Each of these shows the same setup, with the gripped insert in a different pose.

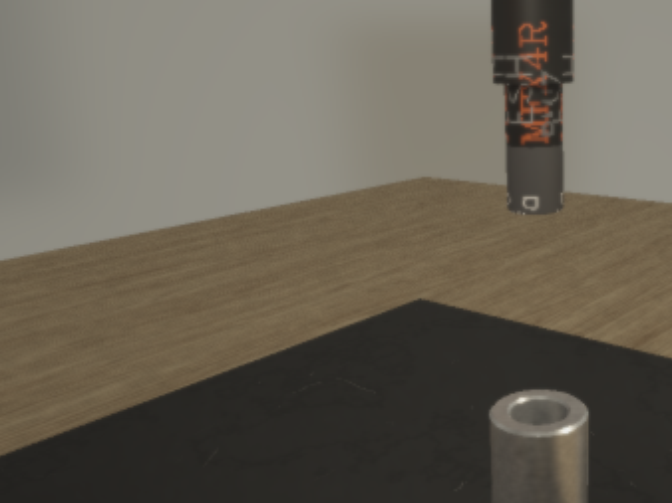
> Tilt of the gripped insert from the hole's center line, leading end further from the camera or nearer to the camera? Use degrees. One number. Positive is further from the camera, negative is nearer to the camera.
0.0

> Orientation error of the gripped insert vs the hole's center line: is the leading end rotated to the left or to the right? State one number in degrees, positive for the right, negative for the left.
0.0

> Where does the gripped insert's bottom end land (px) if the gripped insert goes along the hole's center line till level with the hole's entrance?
[538, 409]

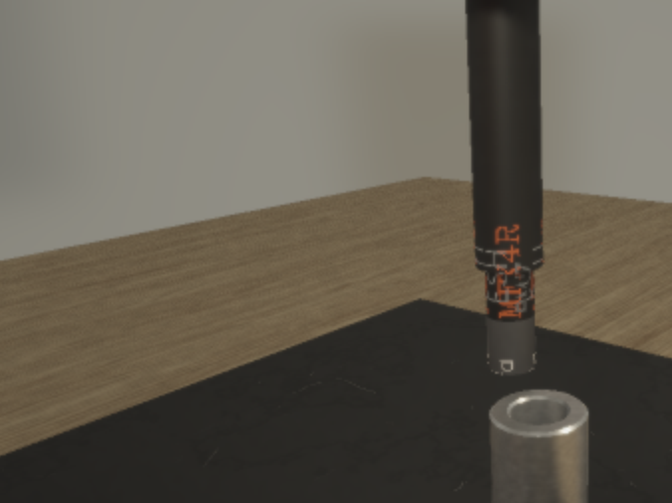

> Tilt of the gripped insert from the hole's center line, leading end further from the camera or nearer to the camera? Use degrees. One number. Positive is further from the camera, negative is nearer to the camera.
0.0

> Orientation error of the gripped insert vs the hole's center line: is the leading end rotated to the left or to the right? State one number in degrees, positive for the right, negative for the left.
0.0

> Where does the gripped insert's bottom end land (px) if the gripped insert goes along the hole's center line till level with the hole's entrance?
[512, 378]

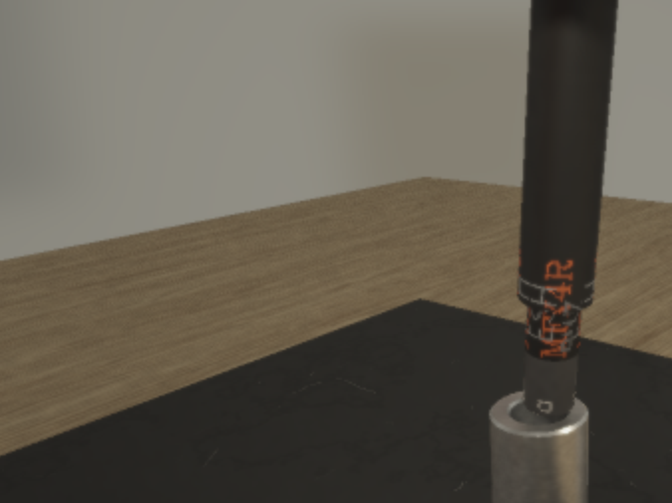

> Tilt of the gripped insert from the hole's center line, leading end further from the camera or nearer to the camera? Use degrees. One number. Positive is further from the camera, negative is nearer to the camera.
5.6

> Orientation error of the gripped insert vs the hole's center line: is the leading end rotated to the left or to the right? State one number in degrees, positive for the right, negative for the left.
-3.8

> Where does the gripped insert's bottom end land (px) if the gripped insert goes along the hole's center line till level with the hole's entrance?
[548, 409]

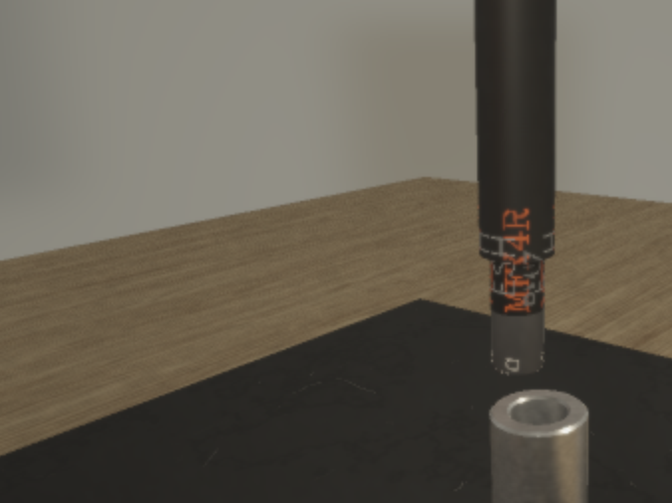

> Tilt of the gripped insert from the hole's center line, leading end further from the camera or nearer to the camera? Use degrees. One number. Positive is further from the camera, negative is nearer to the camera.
1.0

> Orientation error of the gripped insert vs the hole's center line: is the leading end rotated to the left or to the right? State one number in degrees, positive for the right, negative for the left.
-0.9

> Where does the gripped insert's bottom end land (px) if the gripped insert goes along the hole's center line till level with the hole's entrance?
[518, 407]

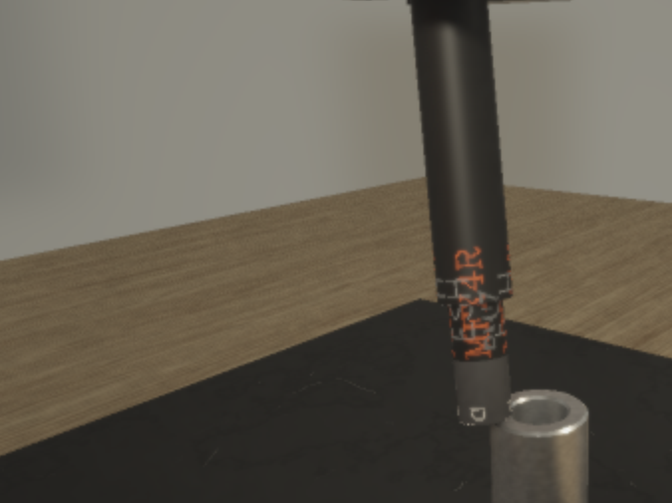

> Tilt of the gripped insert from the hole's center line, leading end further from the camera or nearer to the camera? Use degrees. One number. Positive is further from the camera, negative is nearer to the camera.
-11.0

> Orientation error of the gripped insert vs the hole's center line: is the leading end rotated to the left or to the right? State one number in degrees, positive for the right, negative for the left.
3.4

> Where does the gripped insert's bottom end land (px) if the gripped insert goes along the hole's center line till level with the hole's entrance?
[486, 423]

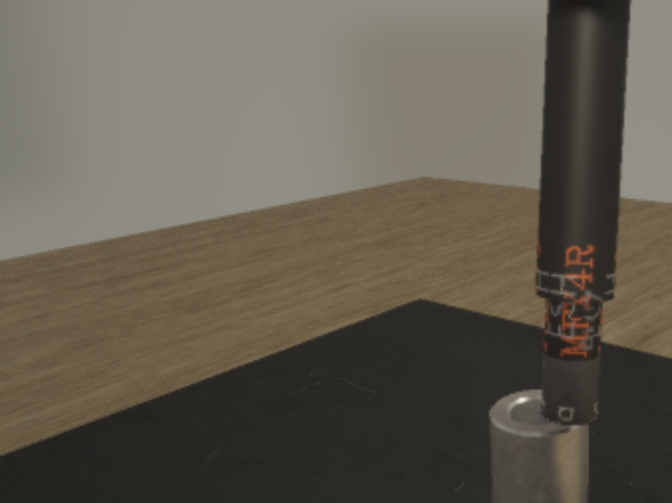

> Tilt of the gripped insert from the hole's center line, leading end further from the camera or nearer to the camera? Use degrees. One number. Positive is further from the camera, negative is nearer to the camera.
-6.8

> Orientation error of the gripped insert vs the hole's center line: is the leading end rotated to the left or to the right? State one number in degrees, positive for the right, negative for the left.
-3.2

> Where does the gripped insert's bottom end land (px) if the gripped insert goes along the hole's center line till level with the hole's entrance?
[568, 431]
